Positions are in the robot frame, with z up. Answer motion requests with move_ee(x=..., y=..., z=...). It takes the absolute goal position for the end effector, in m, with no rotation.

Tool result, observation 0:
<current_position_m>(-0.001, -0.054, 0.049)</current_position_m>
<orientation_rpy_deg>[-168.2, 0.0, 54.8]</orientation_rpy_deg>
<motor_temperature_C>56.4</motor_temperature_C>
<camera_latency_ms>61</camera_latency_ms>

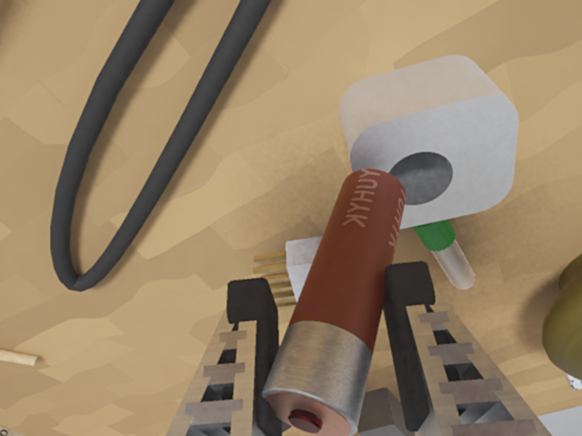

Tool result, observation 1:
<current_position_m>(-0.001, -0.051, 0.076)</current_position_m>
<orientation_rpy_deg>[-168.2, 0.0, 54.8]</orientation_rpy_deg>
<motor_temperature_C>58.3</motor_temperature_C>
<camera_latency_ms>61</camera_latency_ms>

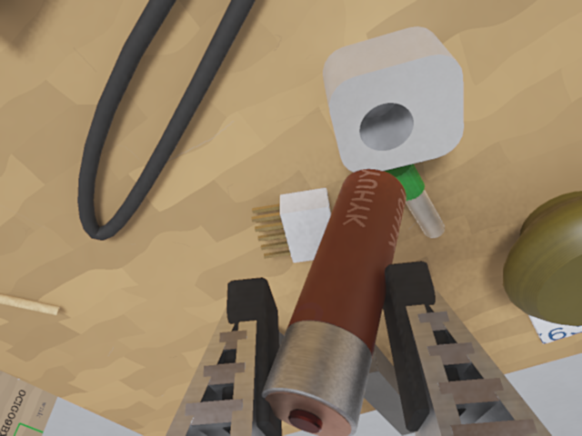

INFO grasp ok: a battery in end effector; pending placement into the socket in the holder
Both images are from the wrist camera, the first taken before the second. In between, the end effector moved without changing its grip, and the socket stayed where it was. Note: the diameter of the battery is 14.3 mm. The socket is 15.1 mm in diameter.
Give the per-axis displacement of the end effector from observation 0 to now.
(0.000, 0.003, 0.027)
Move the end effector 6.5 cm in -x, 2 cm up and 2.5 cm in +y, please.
move_ee(x=-0.066, y=-0.026, z=0.096)
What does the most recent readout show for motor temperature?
58.3 C
